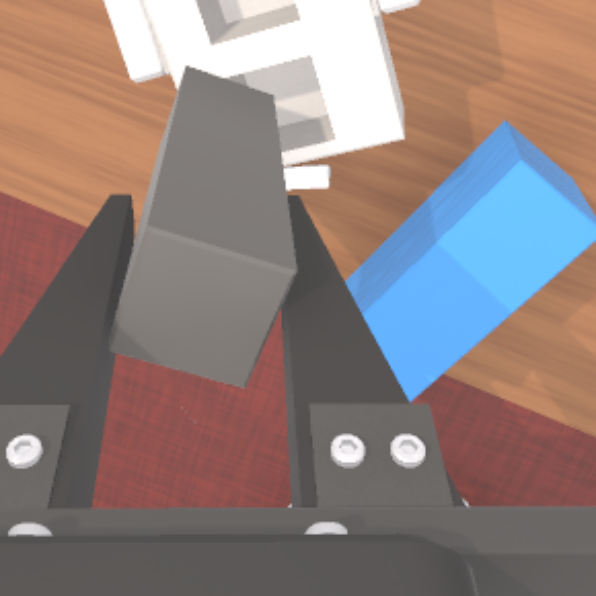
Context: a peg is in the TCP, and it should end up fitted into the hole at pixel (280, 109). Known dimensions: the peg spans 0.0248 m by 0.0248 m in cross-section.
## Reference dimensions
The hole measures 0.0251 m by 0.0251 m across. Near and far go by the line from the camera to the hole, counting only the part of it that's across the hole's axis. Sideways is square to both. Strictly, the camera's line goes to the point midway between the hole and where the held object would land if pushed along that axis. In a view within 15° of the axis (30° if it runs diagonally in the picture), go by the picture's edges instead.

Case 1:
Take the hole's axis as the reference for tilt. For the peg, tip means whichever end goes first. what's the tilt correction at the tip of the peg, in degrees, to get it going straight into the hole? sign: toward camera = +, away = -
+8°
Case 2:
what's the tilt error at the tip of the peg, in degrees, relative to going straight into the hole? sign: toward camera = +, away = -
-8°
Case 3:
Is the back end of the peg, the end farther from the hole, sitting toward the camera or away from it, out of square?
Toward the camera
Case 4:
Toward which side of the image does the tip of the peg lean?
Left
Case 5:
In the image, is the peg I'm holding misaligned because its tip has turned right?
No
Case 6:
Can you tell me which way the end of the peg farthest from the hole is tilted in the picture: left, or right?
Right
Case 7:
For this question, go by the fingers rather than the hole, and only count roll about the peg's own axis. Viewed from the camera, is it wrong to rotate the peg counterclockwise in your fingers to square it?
No
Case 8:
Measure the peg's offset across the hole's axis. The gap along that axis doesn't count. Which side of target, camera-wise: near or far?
Far.
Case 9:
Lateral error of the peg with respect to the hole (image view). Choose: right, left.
Left
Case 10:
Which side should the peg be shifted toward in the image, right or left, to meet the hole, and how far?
Right, 14.9 mm
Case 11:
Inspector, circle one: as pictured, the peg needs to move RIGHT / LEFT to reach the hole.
Right
